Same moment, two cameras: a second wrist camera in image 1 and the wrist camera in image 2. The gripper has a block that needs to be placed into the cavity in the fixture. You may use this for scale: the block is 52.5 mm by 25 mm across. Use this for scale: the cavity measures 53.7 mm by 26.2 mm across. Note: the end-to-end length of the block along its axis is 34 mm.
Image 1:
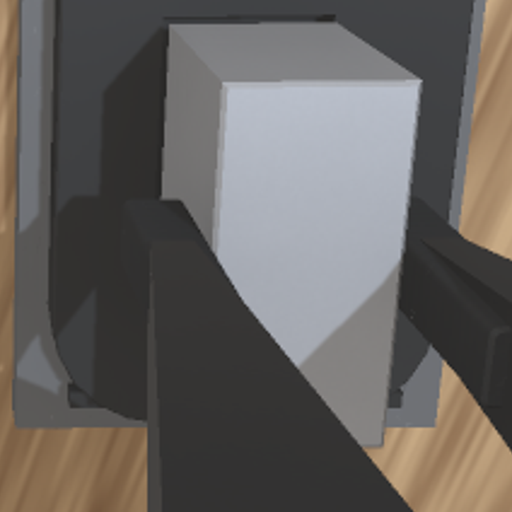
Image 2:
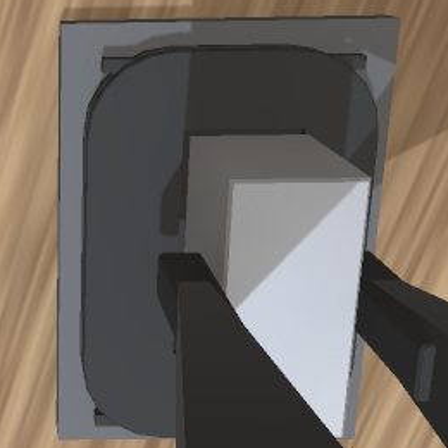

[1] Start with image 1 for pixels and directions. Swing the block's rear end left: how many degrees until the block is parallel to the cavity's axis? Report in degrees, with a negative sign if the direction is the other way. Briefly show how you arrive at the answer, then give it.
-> Leading end at (240, 184)
30 mm back along its center line: (298, 262)
If it were straight, that would be at (299, 262)
The difference has a component of 0.9 px left
At about 7.5 px/mm, that's 0.9 / 7.5 = 0.1 mm
Its rear end leans asin(0.1 / 30) = 0° that way
=> 0
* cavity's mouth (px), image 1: (238, 179)
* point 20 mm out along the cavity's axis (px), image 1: (274, 228)
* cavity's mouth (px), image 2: (236, 245)
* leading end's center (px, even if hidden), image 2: (240, 249)
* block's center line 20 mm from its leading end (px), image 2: (267, 285)
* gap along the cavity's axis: 2.4 mm
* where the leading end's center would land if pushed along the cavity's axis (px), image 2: (237, 245)
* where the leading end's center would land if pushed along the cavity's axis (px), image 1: (236, 179)
